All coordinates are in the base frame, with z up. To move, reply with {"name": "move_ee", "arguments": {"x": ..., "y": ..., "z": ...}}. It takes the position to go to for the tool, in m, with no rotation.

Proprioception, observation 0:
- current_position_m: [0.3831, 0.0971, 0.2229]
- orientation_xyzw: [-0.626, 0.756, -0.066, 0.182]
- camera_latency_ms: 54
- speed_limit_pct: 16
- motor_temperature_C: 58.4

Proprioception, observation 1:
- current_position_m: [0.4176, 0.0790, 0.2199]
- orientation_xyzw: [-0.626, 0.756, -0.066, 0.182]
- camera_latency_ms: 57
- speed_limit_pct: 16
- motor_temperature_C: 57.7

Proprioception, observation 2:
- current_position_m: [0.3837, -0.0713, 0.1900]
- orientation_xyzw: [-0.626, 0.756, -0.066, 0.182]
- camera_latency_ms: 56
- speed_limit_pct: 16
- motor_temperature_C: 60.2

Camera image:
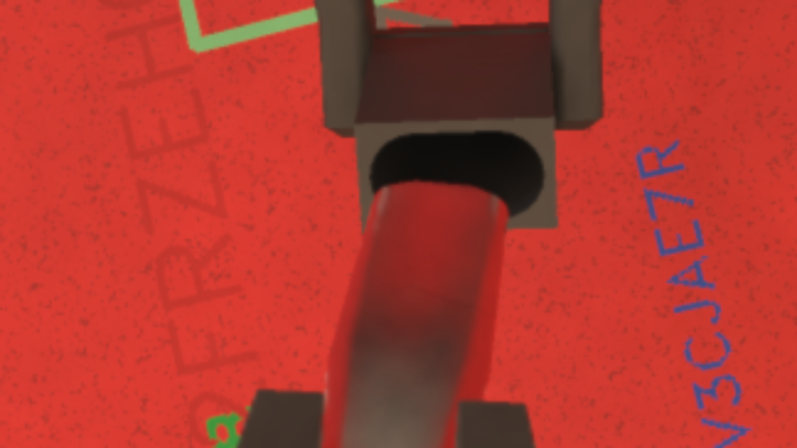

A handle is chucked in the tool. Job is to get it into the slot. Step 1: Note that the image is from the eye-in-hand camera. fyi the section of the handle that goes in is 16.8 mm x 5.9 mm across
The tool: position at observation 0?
[0.3831, 0.0971, 0.2229]
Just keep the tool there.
{"name": "move_ee", "arguments": {"x": 0.3837, "y": -0.0713, "z": 0.1900}}
